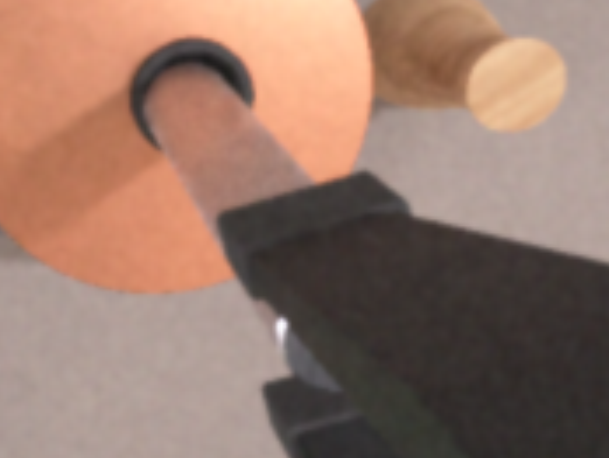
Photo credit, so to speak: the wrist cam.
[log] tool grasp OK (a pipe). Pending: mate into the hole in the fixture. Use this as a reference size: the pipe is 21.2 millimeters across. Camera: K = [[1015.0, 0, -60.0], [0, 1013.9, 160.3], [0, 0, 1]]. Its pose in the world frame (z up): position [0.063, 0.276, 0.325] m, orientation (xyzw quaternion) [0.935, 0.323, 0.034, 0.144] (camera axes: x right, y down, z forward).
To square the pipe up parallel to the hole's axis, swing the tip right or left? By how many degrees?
1° right
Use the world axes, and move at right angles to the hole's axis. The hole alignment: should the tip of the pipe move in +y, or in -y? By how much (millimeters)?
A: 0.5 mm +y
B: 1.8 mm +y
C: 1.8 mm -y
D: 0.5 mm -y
B
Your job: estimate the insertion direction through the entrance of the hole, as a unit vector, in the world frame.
[0.00, 0.00, -1.00]
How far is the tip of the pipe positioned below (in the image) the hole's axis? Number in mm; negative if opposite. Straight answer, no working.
0.7
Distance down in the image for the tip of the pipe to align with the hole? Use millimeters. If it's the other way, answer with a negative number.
-0.7
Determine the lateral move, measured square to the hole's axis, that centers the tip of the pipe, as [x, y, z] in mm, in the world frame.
[1.1, 1.8, 0.0]
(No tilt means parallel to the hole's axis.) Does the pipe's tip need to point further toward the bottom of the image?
Yes
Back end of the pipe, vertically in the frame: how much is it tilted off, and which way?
4°, down
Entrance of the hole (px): (193, 100)
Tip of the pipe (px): (186, 104)
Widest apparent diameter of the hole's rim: 92 px
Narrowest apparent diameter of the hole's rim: 85 px
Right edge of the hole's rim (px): (238, 100)
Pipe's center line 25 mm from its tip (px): (210, 137)
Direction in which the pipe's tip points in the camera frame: [0.01, -0.35, 0.94]
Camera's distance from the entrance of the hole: 26.3 cm
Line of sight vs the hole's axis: 18°
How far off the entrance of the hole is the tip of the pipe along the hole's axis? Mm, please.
Can't tell exactly at this size: probably 0 to 22 mm. A closer look would settle it.
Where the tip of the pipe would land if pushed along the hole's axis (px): (185, 103)
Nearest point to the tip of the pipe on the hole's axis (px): (194, 102)
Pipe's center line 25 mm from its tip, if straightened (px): (209, 131)
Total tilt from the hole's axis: 4°
